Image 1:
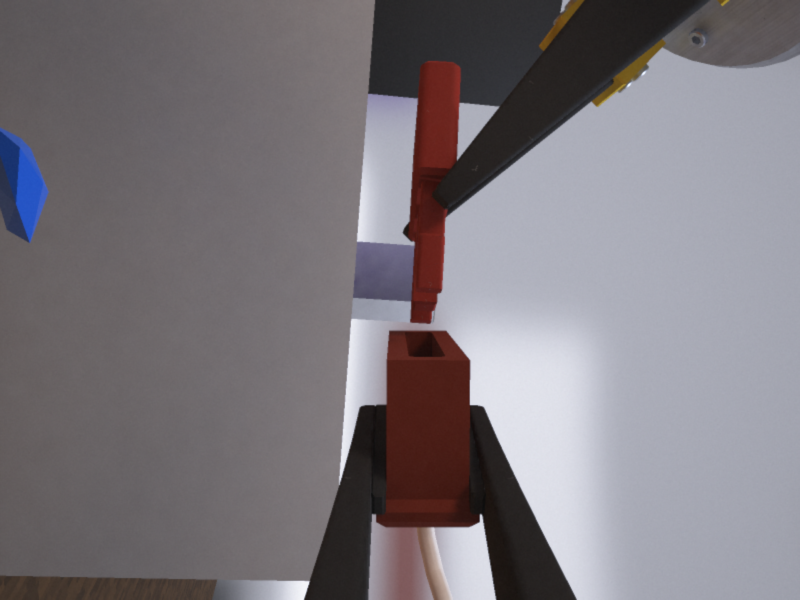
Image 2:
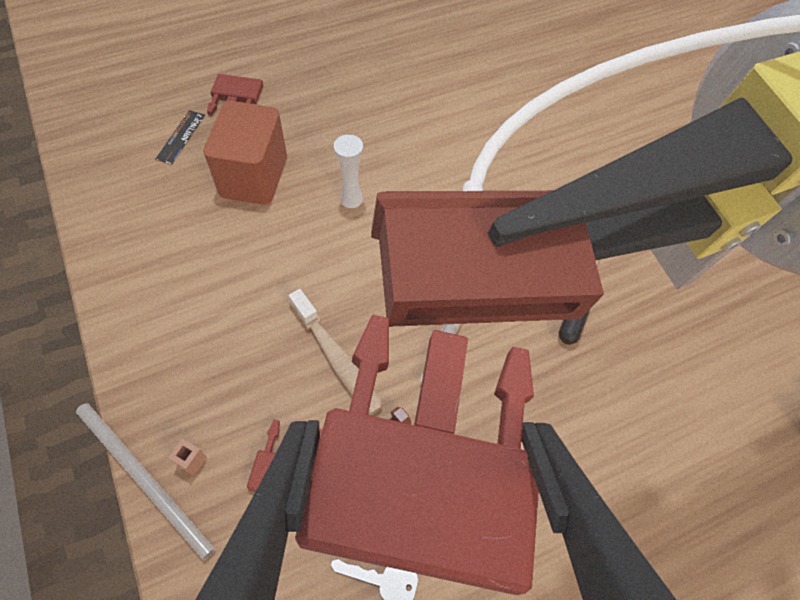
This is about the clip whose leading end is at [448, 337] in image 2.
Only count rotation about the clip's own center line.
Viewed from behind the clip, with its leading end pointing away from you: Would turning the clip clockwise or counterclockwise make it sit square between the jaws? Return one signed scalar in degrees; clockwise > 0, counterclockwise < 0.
-7
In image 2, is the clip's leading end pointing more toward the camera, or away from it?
away
